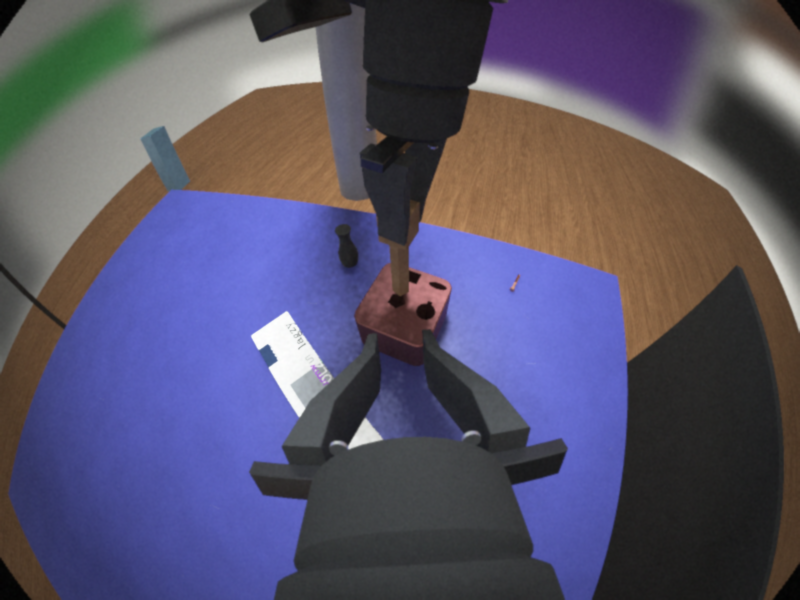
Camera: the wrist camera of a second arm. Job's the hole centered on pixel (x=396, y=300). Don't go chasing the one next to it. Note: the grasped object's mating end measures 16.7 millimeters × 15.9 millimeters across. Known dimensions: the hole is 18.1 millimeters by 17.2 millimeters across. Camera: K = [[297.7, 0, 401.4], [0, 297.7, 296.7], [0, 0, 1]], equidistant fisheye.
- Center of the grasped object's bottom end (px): [401, 289]
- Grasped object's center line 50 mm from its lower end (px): [399, 255]
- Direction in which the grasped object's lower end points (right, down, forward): [0.02, 0.56, 0.83]
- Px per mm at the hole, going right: 1.0
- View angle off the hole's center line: 34°
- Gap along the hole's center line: 5.4 mm
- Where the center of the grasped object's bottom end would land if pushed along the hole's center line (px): [401, 292]
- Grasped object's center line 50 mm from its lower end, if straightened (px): [399, 255]
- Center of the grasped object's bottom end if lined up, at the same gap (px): [396, 297]
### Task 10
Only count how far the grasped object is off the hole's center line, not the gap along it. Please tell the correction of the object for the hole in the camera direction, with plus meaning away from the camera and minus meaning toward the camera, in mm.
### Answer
-10.3 mm
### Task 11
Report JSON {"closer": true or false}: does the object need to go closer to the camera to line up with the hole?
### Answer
{"closer": true}
